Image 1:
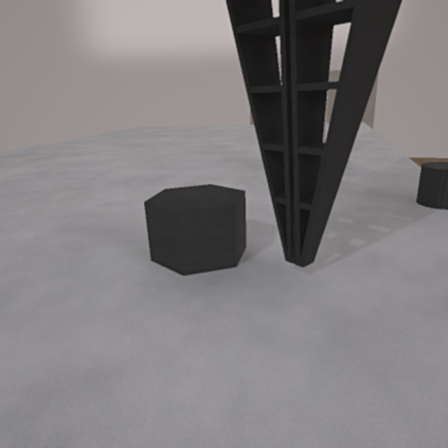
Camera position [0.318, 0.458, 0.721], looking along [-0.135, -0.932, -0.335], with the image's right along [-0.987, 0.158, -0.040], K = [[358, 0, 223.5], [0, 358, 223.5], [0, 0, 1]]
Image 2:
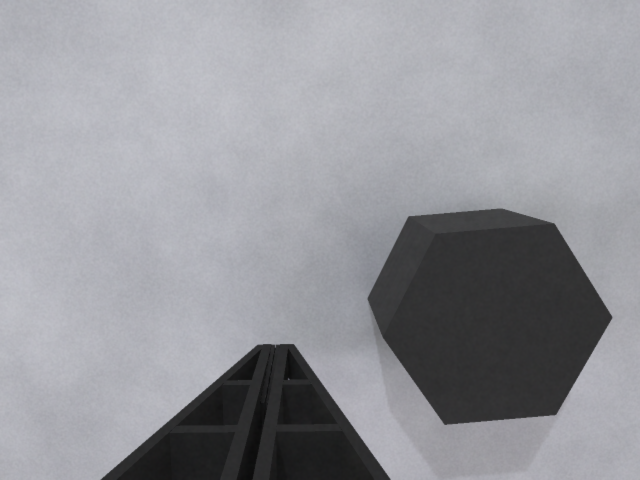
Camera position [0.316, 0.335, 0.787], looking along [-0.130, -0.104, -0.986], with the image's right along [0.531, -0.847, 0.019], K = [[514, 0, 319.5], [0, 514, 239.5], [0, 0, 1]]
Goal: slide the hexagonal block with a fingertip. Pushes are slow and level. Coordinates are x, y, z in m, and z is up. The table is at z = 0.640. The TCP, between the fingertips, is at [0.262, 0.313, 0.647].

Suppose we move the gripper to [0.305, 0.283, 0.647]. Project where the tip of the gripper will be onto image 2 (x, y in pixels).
[445, 288]

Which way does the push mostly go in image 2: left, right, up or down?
right

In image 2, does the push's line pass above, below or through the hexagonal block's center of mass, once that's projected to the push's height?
Above it

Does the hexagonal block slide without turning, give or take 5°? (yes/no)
no

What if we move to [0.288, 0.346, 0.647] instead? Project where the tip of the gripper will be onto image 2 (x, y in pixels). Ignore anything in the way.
[222, 222]

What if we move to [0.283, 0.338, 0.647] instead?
[240, 251]
